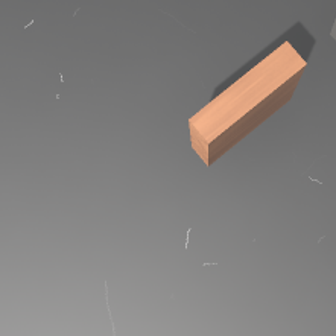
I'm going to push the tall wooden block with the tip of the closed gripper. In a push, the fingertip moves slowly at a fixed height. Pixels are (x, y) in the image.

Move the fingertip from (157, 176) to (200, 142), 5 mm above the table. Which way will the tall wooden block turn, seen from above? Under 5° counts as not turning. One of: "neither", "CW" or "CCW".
neither
